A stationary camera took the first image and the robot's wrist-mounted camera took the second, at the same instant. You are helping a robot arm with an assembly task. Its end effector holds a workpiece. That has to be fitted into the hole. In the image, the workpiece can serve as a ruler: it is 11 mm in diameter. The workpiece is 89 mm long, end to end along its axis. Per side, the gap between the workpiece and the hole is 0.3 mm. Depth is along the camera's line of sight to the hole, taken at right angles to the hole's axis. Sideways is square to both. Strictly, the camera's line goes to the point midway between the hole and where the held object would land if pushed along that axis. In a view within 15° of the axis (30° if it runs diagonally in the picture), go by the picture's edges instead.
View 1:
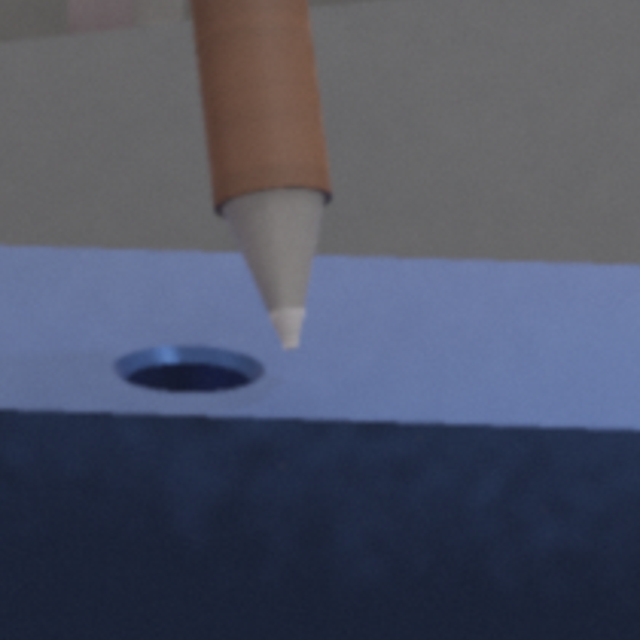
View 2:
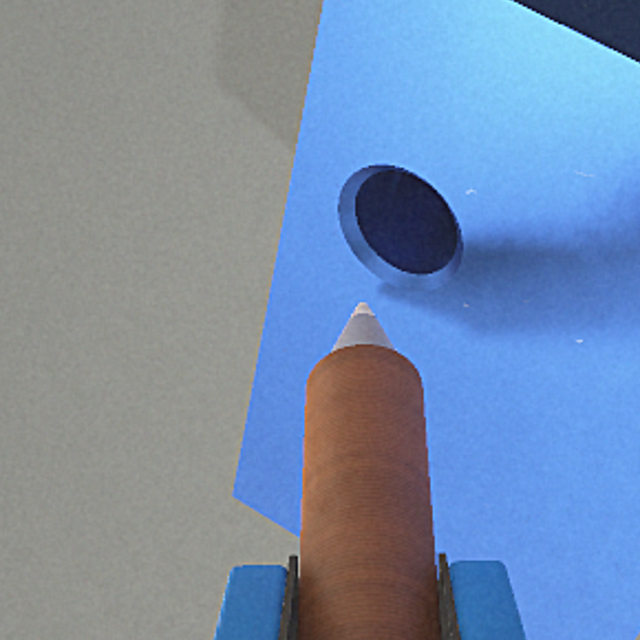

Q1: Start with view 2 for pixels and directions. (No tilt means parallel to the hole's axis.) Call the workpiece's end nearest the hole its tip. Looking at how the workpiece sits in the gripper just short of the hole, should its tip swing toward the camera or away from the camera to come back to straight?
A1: Its tip should swing 21° toward the camera.
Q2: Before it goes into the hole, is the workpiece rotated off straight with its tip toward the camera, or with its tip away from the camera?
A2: It's rotated with its tip away from the camera.
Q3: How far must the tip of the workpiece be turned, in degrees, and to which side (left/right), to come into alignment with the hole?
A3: 24 degrees, right
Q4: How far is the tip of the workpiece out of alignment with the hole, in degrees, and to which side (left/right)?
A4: 24 degrees, left
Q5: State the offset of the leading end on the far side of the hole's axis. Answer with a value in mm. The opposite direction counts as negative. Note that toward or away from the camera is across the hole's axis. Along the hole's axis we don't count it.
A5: 8.8
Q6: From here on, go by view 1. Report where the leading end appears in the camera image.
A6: (290, 348)
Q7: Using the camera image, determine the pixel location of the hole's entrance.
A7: (188, 368)
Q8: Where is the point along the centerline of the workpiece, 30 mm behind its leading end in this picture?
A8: (252, 36)
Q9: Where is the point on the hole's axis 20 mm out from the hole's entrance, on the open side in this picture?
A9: (192, 154)
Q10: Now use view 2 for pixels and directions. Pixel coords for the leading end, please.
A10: (362, 306)
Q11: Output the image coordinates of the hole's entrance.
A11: (399, 229)
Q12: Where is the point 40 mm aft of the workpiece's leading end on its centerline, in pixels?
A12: (368, 603)
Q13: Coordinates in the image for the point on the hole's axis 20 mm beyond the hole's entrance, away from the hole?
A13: (286, 340)
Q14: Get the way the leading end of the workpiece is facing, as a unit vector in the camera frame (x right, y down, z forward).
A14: [-0.02, -0.64, 0.77]
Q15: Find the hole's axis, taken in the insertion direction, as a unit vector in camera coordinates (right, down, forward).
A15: [0.50, -0.57, 0.65]
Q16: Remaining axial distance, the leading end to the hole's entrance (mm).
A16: 2.4 mm
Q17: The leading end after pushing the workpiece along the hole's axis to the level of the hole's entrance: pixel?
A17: (374, 294)
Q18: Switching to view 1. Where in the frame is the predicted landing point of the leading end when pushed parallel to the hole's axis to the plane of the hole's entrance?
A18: (290, 374)
